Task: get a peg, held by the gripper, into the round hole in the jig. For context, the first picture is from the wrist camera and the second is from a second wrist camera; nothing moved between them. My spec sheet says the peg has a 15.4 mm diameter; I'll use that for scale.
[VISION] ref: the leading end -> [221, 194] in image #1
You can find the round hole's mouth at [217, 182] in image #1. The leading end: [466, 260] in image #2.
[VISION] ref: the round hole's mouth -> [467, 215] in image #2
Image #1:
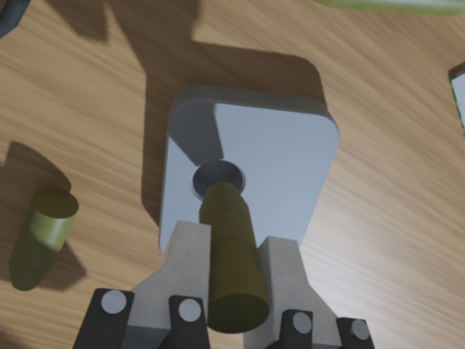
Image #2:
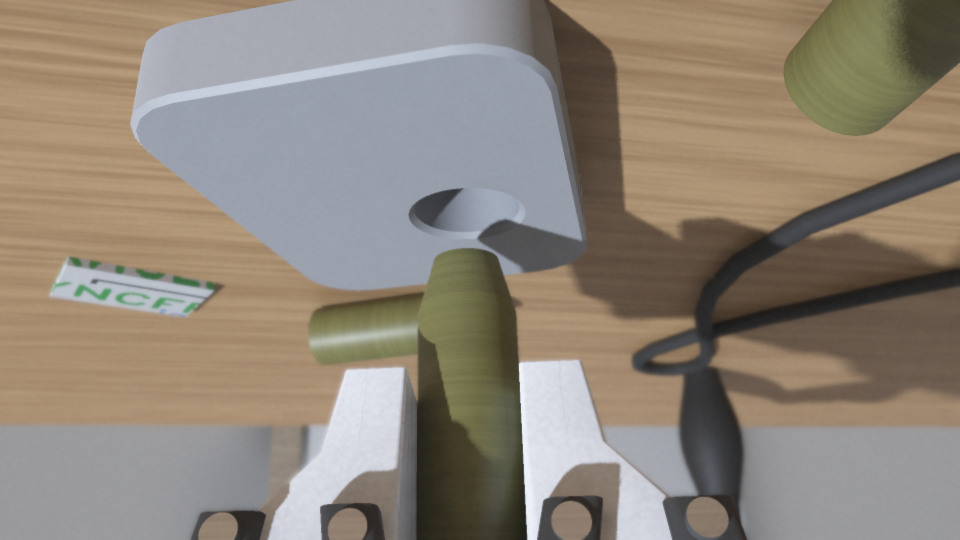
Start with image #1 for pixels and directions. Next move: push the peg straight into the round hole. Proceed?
No. Move the peg 0.8 mm left and 0.8 mm away from the camera. Then guide it straight in.

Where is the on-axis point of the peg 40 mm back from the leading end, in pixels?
[234, 300]

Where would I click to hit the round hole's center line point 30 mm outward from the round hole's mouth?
[225, 247]

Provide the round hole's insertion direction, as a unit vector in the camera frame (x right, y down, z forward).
[-0.10, -0.57, 0.81]

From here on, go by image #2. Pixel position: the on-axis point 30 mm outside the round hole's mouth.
[472, 397]

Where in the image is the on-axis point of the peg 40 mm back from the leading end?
[471, 524]

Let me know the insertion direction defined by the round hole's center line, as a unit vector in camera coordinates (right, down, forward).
[-0.03, -0.93, 0.38]

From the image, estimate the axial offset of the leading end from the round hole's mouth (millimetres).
7.6 mm

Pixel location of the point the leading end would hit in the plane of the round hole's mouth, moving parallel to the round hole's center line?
[464, 218]

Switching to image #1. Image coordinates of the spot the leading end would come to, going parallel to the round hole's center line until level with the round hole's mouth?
[220, 180]

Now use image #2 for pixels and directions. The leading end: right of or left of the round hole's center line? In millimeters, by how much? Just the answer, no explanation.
Left, 0.4 mm
